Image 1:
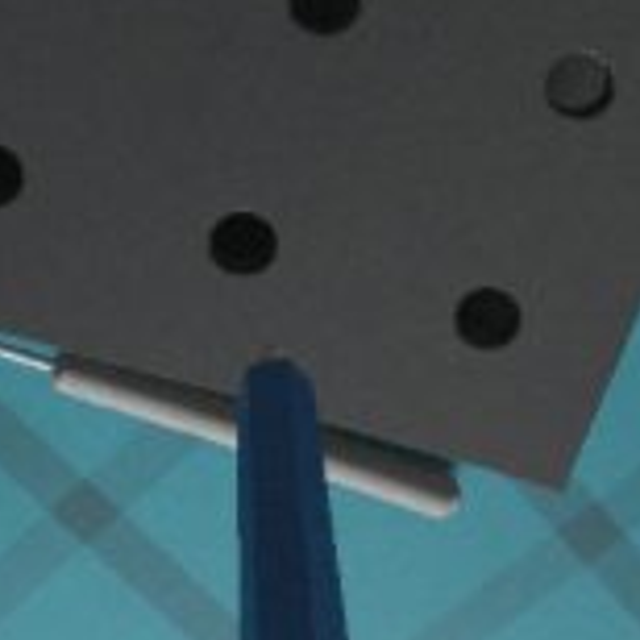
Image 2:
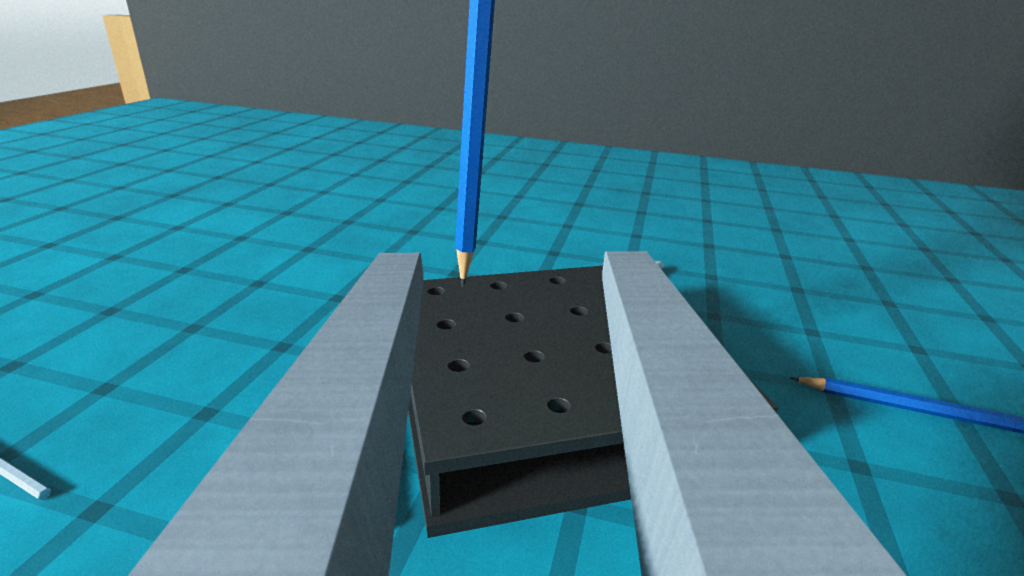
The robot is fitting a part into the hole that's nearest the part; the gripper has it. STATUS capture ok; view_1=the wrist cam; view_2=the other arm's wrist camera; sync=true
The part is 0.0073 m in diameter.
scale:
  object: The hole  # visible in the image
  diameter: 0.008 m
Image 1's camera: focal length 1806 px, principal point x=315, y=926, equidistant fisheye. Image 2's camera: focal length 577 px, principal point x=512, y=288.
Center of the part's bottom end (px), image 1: x=271, y=346
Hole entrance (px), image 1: x=242, y=243
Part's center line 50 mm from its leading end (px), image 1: x=285, y=537
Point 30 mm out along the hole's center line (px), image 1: x=238, y=325
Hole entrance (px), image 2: x=458, y=365
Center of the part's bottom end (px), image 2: x=462, y=286
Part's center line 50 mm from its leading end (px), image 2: x=472, y=148
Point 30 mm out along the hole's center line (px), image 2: x=458, y=298
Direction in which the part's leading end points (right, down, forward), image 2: [-0.10, 0.88, 0.46]
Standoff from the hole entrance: 36.6 mm
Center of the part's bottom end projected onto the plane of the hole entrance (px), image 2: x=462, y=369
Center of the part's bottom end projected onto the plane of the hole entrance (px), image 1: x=271, y=242
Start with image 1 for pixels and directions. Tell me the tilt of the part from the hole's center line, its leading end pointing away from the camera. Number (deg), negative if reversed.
3
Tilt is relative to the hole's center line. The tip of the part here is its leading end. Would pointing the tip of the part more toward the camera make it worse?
No
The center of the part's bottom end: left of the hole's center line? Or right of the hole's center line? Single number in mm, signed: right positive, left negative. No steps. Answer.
3.4
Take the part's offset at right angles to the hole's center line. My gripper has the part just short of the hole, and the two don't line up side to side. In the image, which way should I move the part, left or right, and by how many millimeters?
Left, 3.4 mm
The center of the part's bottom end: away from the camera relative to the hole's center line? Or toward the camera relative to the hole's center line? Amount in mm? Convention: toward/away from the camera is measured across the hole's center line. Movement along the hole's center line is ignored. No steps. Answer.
Toward, 0.2 mm
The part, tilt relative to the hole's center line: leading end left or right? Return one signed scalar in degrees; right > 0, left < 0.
-1
